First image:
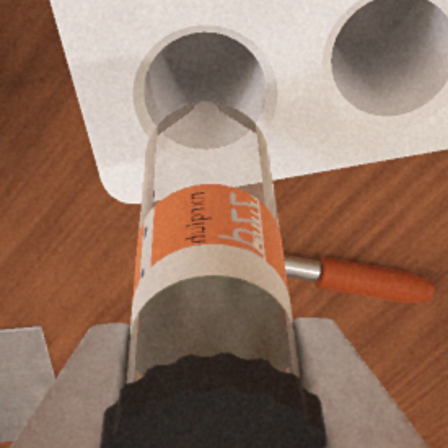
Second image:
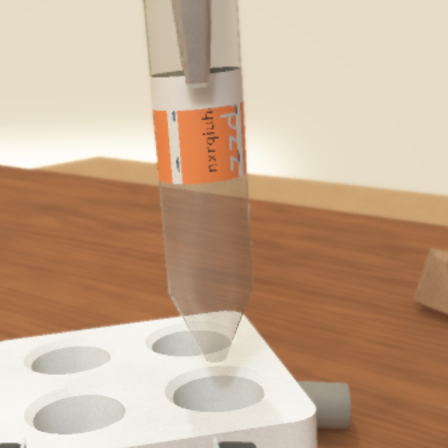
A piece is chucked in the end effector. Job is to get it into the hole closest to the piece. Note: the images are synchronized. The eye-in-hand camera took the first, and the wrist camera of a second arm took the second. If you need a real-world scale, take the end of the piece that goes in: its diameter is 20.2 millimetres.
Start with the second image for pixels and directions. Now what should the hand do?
It's lined up and straight, so guide it straight in.
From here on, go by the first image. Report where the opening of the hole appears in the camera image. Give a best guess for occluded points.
(205, 97)
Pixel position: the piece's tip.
(205, 114)
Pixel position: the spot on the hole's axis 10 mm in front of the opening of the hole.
(205, 119)
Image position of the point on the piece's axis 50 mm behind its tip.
(210, 266)
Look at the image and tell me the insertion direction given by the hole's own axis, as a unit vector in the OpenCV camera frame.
[-0.01, -0.60, 0.80]
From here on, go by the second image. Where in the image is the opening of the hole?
(217, 387)
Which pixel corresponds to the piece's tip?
(215, 358)
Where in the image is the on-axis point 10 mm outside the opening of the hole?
(215, 350)
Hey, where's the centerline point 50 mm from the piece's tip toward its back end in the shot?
(201, 154)
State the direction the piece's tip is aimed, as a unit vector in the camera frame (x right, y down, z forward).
[0.09, 0.94, 0.31]
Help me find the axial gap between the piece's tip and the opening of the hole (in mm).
7.9 mm
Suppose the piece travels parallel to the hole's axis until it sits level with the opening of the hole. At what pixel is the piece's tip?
(217, 387)
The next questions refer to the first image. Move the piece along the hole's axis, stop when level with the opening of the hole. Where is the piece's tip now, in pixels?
(205, 97)
